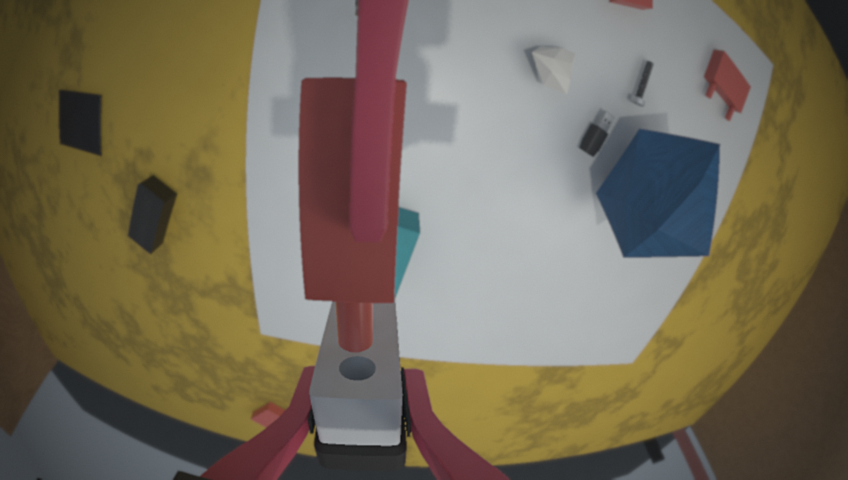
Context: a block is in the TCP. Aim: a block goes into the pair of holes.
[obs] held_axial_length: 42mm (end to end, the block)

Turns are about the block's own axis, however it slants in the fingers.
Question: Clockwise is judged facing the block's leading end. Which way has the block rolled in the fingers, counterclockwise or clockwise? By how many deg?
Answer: 5° counterclockwise
